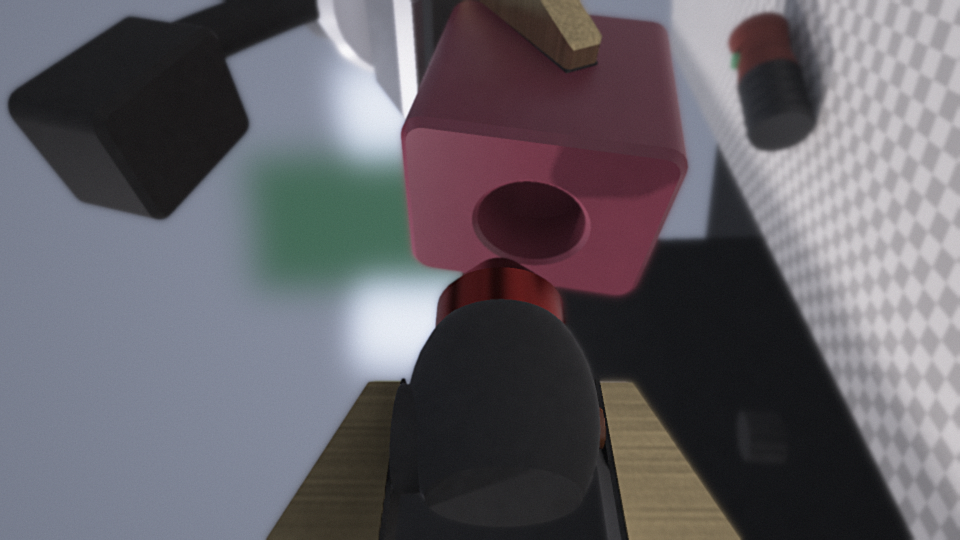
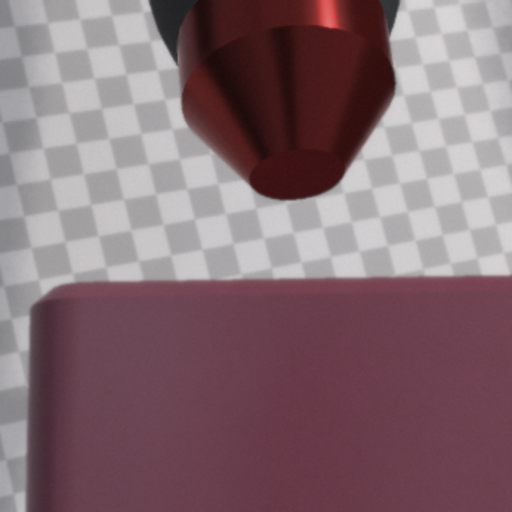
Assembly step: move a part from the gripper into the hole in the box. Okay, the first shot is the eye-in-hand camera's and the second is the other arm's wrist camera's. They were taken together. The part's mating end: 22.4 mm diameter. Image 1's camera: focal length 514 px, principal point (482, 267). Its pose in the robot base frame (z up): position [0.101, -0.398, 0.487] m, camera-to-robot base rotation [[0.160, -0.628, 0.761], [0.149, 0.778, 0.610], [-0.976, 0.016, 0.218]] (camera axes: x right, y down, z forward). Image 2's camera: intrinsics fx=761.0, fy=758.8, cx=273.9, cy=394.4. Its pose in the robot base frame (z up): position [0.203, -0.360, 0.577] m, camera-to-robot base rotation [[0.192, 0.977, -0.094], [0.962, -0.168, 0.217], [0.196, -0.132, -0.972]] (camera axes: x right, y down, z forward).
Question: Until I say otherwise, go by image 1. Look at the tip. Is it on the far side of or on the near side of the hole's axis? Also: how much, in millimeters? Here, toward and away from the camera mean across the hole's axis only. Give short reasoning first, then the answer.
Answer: Image 1: tip at (498, 276), hole at (530, 226)
Image 2: tip at (297, 176), hole at (318, 339)
Let g be the gap along the axis, d the offset away from image 1's camera, and s the offset to the right in image 1
s ≈ -4.6 mm
In image 1 it looks 10.0 mm out along the axis: 0.71 g + 0.7 d + 0.02 s = 10.0
In image 2 it looks -1.8 mm across the axis (right is positive): 1.0 d - 0.02 s = -1.8
Solving: g = 16.1 mm, d = -1.9 mm
Final answer: 1.9 mm to the near side
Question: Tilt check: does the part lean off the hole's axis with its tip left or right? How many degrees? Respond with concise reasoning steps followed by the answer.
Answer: Tip at (498, 276)
30 mm back along its center line: (501, 423)
If it were straight, that would be at (471, 428)
The difference has a component of 29.0 px right
At about 6.7 px/mm, that's 29.0 / 6.7 = 4.3 mm
Its back end leans asin(4.3 / 30) = 8° that way, so its tip points left
Final answer: 8° left
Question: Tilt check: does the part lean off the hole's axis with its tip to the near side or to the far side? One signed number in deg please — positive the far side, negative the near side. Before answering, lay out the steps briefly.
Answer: If it were straight, the part would be seen about 51° from end-on
It's seen about 46° from end-on
Its back end leans 51 - 46 = 5° to the near side, so its tip points to the far side
Final answer: 5
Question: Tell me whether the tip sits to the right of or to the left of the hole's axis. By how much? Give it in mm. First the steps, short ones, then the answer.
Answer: Tip at (498, 276), hole at (530, 226)
Gap along the axis ≈ 16.1 mm
Pushed straight in, it lands at (509, 216)
Its miss has a component of 21.9 px left
Scale that way ≈ 4.78 px/mm
Offset = 21.9 / 4.78 = 4.6 mm
Final answer: 4.6 mm left
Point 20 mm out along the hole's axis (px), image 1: (519, 302)
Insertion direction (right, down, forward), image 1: [0.16, -0.76, 0.63]
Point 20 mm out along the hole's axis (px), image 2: (314, 157)
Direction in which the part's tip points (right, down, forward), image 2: [0.09, 0.96, -0.25]
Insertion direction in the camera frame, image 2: [0.01, 0.99, -0.10]
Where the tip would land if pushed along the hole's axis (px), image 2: (299, 332)
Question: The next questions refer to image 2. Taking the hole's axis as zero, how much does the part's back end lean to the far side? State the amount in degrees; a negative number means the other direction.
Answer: 8
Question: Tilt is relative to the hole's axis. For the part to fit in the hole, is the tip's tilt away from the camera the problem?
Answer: No
